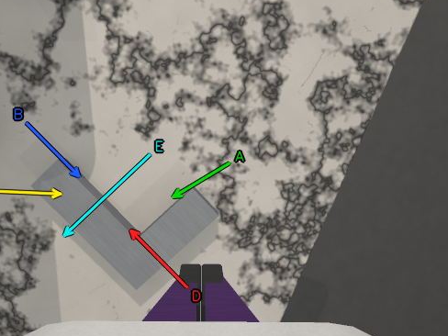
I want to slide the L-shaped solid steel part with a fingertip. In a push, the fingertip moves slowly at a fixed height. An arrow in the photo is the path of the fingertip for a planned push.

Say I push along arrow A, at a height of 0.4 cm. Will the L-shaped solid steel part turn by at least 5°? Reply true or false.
false

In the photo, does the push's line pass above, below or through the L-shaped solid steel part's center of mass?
Through it

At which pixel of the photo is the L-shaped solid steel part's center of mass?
(127, 224)

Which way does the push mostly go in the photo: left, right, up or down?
left

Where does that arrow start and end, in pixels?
From (229, 163) to (173, 196)
